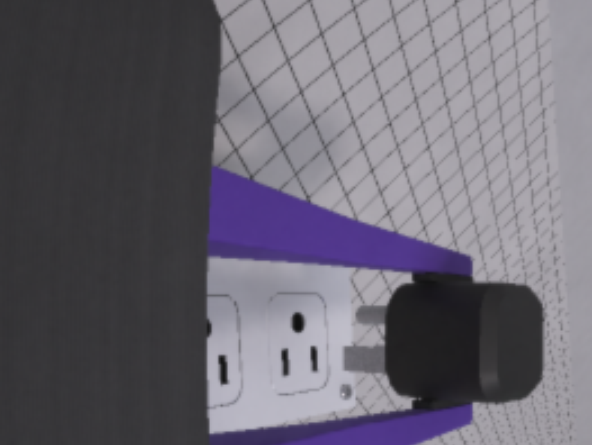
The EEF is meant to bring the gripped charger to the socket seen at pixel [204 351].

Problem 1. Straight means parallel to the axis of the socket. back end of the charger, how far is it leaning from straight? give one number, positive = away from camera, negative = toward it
-2°

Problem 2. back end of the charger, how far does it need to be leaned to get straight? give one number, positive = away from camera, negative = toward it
+2°

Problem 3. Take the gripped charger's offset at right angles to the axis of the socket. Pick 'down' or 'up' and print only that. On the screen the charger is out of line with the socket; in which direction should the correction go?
down

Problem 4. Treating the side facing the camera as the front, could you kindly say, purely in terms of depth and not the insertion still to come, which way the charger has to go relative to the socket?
Toward the front

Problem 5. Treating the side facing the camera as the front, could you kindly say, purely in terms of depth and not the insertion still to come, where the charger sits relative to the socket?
Behind it

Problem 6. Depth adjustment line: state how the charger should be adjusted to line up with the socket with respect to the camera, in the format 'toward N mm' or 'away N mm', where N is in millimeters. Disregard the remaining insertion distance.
toward 28.0 mm

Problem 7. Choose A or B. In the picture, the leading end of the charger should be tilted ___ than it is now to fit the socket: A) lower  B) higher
A

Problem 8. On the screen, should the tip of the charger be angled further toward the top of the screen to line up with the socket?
No

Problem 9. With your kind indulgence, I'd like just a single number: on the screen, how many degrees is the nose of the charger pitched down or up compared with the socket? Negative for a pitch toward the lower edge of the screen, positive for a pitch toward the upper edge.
+2°
